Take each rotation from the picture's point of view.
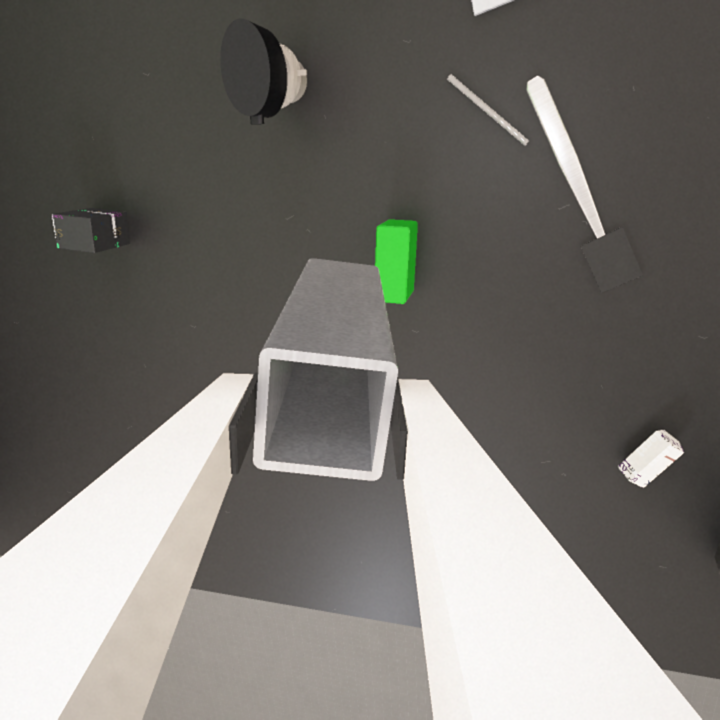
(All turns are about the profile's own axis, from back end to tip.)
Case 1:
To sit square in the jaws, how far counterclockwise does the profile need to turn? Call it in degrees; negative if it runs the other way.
5

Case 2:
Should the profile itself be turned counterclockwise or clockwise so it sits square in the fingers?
counterclockwise
